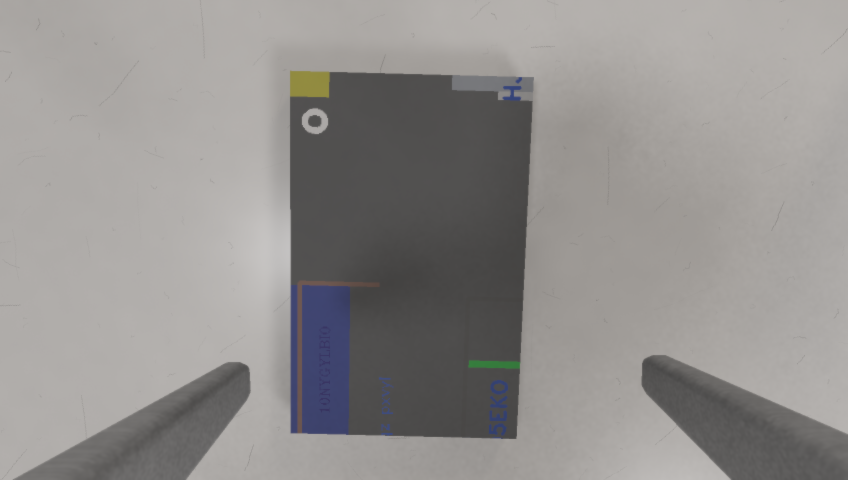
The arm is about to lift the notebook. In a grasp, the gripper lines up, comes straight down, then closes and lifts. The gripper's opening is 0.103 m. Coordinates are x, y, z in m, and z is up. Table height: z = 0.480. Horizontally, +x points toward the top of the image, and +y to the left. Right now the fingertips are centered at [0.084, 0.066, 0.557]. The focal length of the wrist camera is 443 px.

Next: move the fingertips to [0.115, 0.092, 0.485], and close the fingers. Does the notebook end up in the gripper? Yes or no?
No
